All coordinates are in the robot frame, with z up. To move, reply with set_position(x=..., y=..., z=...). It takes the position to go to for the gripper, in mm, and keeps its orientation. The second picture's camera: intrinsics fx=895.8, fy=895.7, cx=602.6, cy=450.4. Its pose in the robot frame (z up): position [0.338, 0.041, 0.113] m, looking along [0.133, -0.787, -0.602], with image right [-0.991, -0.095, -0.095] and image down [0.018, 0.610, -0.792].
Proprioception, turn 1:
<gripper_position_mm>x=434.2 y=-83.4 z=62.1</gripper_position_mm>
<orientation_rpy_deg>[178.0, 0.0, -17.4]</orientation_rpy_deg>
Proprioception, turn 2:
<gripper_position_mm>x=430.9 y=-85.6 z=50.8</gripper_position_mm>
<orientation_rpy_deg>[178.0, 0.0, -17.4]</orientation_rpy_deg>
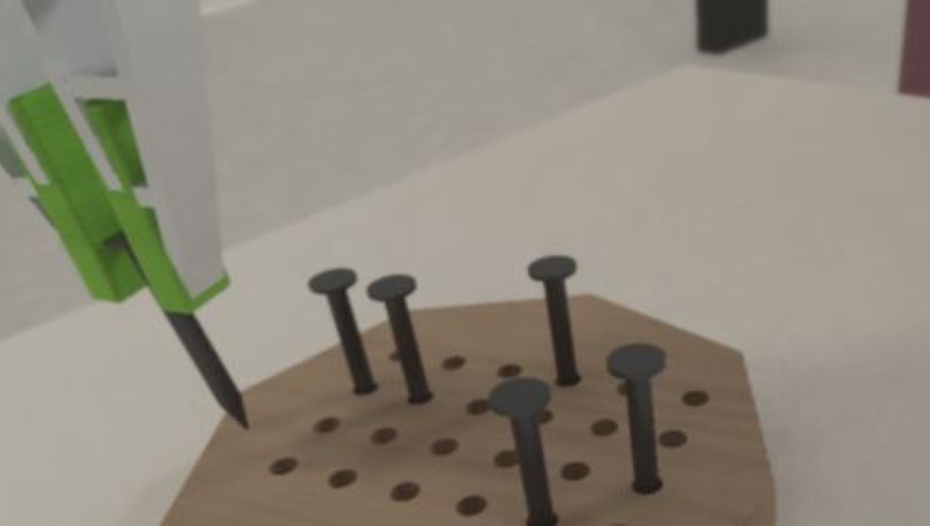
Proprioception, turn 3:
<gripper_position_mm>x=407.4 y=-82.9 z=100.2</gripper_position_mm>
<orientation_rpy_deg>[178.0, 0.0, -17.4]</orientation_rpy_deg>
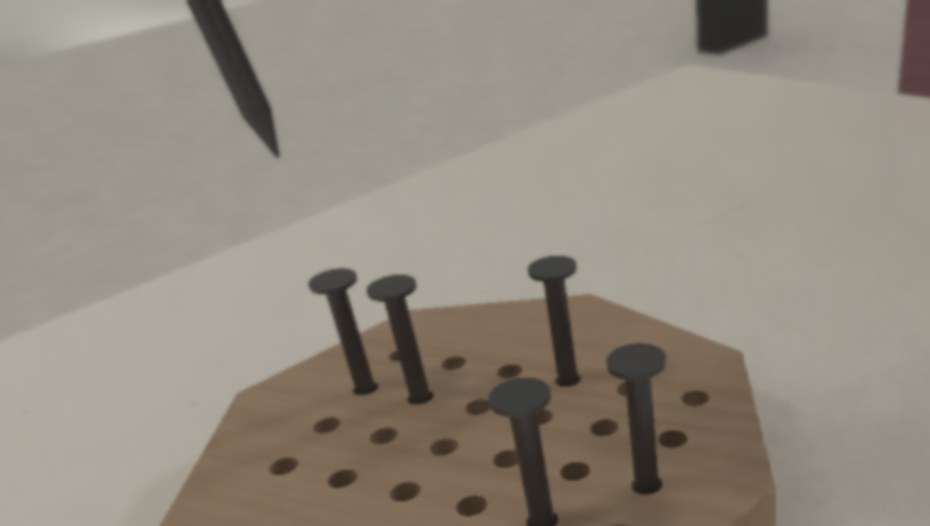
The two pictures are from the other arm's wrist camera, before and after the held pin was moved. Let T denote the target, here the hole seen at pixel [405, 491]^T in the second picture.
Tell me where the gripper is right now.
x=407.4 y=-82.9 z=100.2

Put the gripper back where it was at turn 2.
set_position(x=430.9, y=-85.6, z=50.8)

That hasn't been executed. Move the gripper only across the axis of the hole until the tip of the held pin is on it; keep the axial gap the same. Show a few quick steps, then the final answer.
Now at x=407.4 y=-82.9 z=100.2
Move by x=-6.0 y=4.2 z=0.0
x: 407.4 - 6.0 = 401.4
y: -82.9 + 4.2 = -78.7
z: 100.2 + 0.0 = 100.2
=> set_position(x=401.4, y=-78.7, z=100.2)
